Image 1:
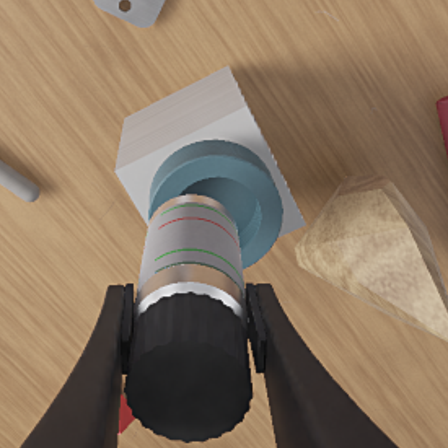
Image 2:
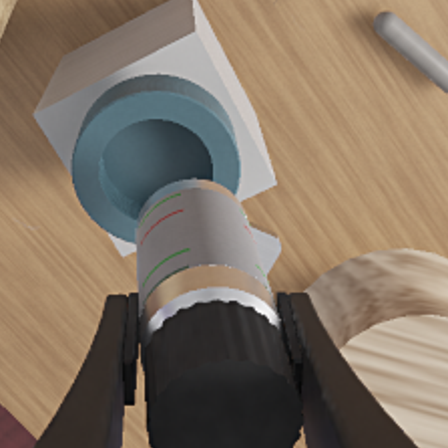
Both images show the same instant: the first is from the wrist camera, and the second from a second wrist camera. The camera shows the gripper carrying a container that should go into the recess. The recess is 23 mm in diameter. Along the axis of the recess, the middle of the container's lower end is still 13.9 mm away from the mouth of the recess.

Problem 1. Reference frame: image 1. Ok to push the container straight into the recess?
No. Swing the container's tail end 4° right, pivoting on its leading end. Shift the container 6.0 mm right and 5.0 mm to the far side. Then slide it straight in.
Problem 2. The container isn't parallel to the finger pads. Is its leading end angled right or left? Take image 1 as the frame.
right
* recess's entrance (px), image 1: (215, 218)
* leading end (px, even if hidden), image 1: (192, 231)
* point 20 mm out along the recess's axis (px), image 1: (223, 261)
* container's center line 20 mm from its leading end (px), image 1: (191, 281)
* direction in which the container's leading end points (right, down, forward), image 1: [0.05, -0.34, 0.94]
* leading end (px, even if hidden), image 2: (191, 224)
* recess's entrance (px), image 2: (156, 172)
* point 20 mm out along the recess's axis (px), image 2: (153, 221)
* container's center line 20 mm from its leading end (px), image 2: (201, 286)
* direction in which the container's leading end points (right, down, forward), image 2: [-0.08, -0.34, 0.94]
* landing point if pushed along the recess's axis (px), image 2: (189, 191)
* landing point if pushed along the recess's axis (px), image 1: (189, 204)
